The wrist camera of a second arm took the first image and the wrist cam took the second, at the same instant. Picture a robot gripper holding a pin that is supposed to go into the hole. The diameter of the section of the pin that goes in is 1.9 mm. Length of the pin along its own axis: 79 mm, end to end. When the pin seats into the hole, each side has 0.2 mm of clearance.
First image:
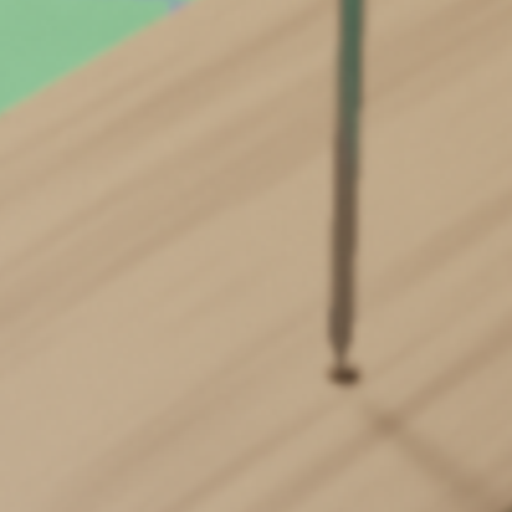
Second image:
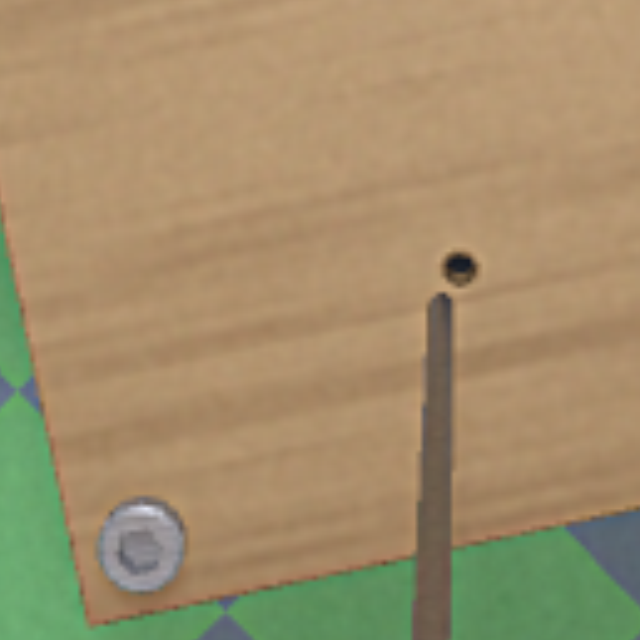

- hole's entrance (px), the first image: (345, 373)
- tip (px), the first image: (340, 368)
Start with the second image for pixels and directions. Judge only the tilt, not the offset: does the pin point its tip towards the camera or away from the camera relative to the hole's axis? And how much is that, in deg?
1.7° towards
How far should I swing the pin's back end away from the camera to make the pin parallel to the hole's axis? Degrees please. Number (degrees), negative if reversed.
-1.7
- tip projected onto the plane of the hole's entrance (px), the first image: (340, 385)
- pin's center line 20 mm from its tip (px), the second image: (438, 406)
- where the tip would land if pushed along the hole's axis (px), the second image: (442, 285)
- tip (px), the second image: (441, 293)
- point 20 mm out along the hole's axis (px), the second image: (451, 370)
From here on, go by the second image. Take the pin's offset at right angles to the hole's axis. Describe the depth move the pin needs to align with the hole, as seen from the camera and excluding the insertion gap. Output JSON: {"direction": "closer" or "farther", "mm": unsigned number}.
{"direction": "closer", "mm": 1.1}
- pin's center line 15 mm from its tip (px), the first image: (345, 204)
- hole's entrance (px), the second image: (459, 272)
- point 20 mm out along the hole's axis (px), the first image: (342, 152)
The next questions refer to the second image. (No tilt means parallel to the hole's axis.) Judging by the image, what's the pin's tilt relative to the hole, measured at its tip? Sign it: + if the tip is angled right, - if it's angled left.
-1.6°
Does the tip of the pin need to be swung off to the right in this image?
Yes.
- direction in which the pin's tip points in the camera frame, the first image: [-0.02, 0.75, 0.66]
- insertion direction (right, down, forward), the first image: [0.02, 0.76, 0.65]
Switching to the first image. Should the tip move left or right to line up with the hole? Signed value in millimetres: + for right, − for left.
0.4
